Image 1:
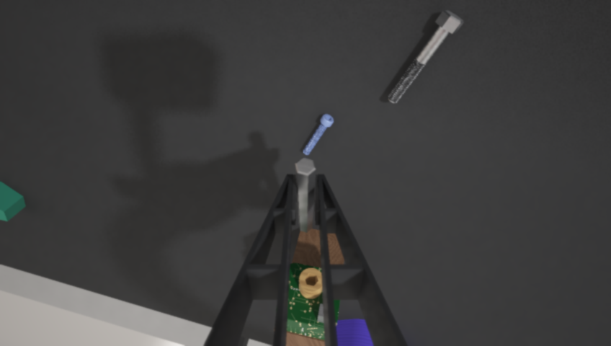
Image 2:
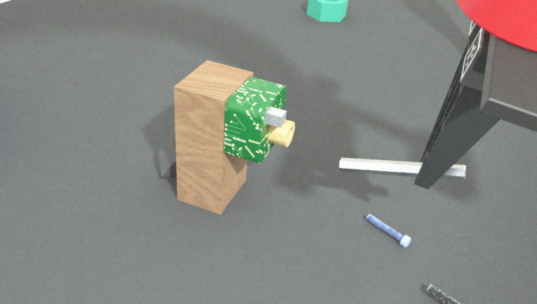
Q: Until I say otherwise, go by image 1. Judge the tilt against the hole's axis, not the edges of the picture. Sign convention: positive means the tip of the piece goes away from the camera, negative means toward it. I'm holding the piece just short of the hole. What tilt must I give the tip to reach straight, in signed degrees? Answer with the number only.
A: -16
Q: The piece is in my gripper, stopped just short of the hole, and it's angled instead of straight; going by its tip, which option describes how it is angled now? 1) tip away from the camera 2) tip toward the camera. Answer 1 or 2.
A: 1
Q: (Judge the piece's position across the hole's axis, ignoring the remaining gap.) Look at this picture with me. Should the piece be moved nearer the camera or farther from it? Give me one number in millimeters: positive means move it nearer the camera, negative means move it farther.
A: +15.7 mm
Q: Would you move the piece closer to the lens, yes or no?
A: Yes
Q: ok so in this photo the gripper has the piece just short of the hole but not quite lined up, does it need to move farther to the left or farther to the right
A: farther to the right
